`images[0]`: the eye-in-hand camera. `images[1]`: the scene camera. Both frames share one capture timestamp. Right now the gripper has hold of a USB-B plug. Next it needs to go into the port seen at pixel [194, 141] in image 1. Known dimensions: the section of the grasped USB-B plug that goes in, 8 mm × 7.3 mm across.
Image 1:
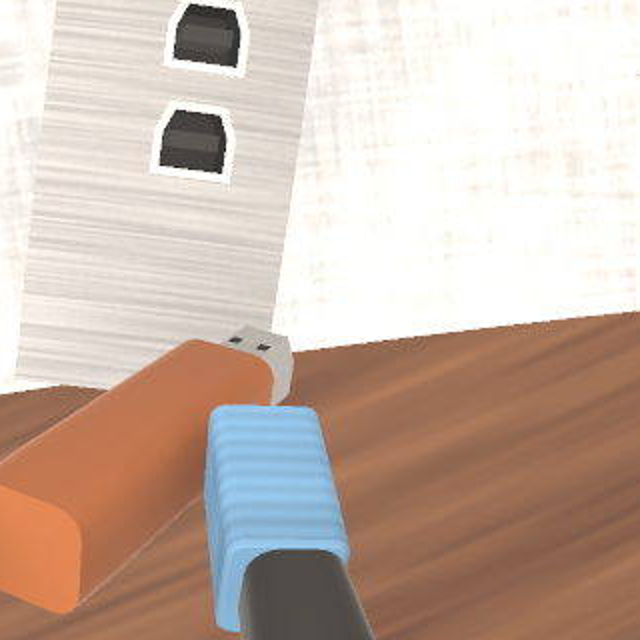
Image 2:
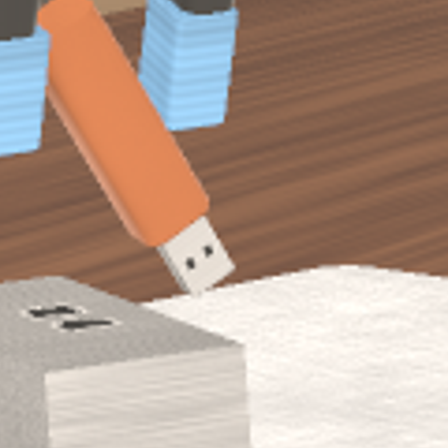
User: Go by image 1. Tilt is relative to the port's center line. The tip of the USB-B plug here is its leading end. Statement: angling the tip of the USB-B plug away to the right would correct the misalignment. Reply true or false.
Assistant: false
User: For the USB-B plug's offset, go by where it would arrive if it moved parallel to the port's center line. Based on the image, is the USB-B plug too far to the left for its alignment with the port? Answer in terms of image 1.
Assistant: No
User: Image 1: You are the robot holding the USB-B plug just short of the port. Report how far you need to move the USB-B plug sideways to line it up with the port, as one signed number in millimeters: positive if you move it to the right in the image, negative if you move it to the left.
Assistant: -8.2 mm
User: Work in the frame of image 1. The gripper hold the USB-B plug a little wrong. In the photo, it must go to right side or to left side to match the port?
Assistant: Left side
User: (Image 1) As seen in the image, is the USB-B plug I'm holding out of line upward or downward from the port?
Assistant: downward
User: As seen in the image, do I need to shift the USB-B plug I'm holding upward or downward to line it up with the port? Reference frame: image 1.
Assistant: upward
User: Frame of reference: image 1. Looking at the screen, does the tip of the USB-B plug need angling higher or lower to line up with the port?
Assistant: Lower
